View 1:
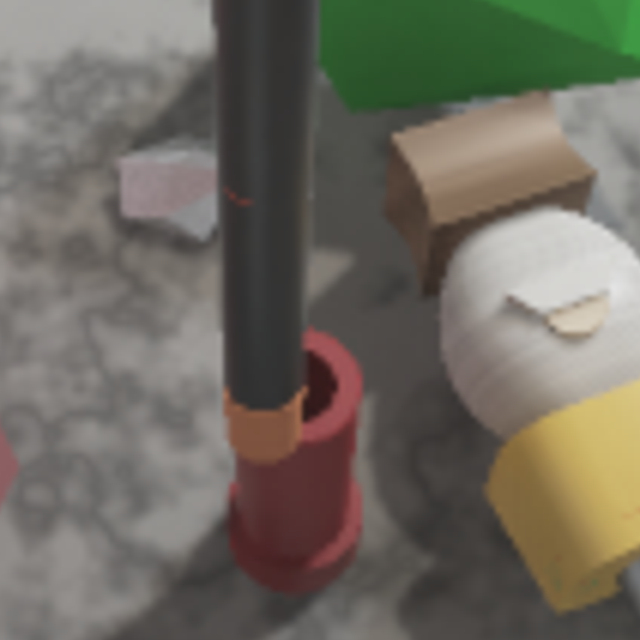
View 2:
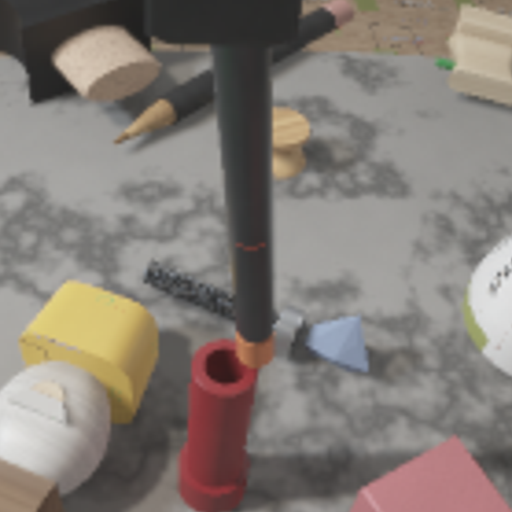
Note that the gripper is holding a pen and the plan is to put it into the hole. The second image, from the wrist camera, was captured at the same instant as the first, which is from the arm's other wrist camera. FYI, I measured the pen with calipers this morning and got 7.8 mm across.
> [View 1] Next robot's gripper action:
Tilt the pen's rear end 9° to the near side, pivoting on its bottom. Shift the pen 3 mm right and 6 mm to the far side. Then slide it straight in.
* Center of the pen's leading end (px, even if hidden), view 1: [263, 434]
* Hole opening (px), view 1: [294, 385]
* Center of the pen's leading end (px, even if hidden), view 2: [256, 354]
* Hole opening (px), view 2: [225, 366]
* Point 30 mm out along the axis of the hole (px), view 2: [235, 274]
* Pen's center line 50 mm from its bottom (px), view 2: [249, 206]
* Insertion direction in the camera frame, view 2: [0.00, 0.49, 0.87]
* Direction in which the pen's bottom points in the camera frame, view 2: [0.12, 0.39, 0.91]
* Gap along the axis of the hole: 1 mm
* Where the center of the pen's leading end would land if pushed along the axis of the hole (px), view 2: [255, 356]
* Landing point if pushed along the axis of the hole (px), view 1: [263, 437]
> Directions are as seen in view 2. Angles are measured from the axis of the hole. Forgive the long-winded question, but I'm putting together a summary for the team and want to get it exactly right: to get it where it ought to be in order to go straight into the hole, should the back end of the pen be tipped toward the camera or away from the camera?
Away
